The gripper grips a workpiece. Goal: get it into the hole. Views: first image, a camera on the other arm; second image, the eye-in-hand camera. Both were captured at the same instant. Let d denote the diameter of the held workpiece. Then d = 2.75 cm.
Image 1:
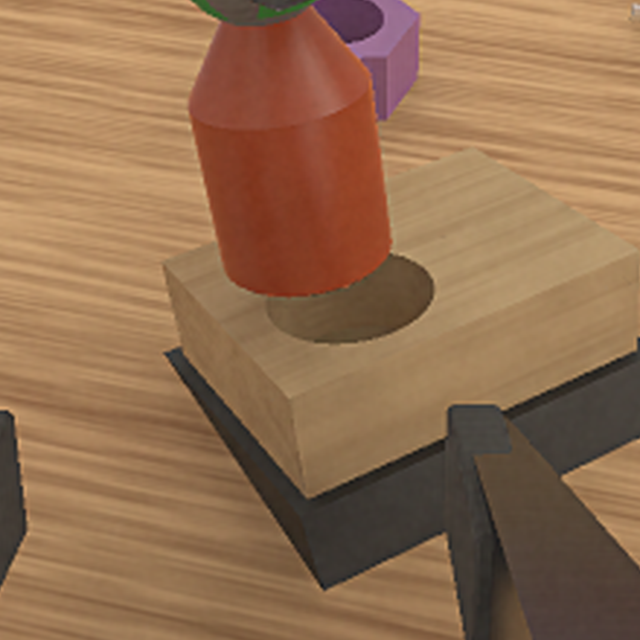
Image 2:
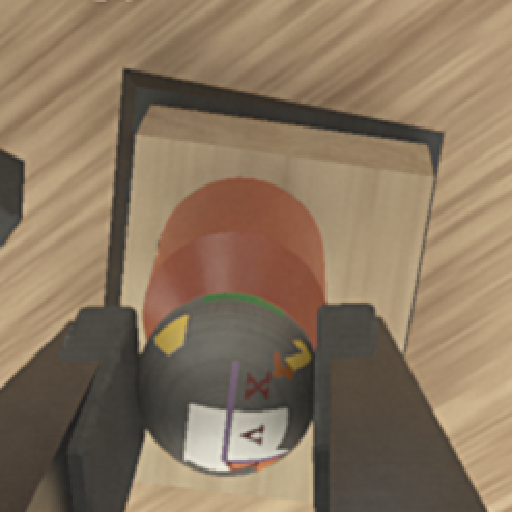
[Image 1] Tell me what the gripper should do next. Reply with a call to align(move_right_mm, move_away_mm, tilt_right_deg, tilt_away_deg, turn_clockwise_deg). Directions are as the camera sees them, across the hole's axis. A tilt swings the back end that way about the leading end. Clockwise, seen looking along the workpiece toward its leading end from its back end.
align(5.8, 1.5, 1, -1, 0)
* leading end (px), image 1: [307, 253]
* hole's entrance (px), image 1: [350, 295]
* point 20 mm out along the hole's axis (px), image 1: [335, 187]
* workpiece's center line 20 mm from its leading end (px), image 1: [287, 138]
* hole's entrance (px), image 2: [236, 267]
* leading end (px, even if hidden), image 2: [242, 255]
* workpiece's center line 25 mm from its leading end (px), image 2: [236, 312]
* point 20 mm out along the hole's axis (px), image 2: [228, 310]
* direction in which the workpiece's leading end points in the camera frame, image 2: [-0.06, -0.40, 0.92]
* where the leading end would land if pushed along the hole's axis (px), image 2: [245, 236]
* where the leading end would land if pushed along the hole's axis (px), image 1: [315, 305]
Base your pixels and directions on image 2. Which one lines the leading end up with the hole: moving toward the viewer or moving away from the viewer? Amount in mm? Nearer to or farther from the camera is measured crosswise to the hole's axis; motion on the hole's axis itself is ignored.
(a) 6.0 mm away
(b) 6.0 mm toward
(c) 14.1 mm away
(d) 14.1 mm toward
a
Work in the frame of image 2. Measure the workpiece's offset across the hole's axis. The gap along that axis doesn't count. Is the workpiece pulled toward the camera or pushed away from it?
pulled
